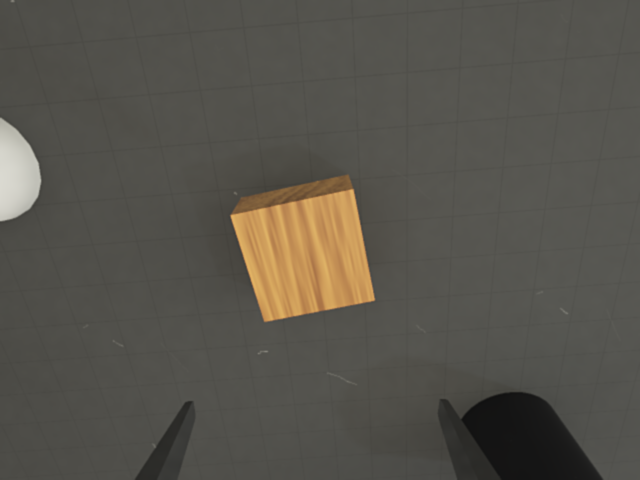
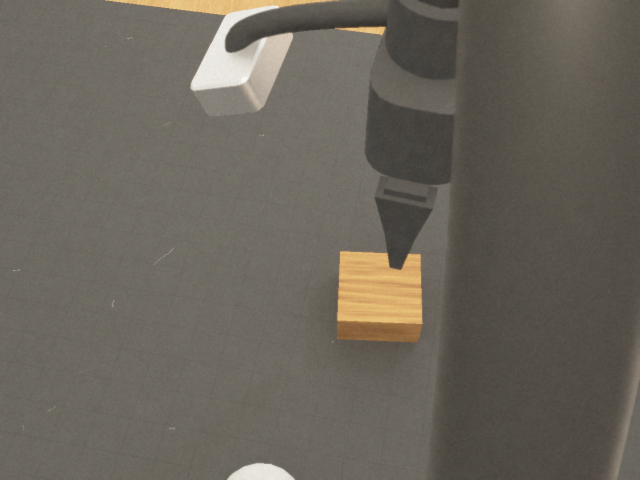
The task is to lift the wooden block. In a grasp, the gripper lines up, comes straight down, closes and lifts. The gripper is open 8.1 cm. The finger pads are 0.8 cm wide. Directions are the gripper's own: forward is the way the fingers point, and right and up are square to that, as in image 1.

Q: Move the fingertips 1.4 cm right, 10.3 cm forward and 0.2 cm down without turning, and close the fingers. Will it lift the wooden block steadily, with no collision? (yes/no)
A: no

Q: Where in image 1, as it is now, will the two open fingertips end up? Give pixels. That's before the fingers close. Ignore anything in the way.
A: [269, 272] and [411, 271]
